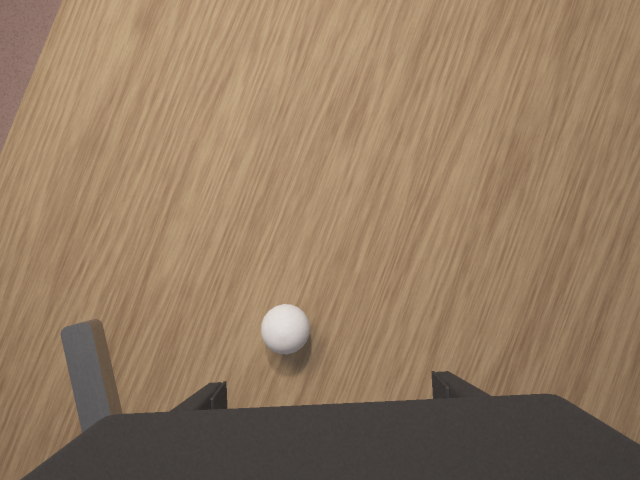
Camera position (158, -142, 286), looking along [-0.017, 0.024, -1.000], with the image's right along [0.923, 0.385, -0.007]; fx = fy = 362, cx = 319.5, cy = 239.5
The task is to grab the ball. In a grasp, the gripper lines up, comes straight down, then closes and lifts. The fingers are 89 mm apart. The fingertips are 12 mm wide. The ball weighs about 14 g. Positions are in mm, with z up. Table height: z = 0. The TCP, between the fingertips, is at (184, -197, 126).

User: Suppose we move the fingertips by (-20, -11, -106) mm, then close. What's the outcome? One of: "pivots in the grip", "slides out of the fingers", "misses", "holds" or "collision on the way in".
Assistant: holds
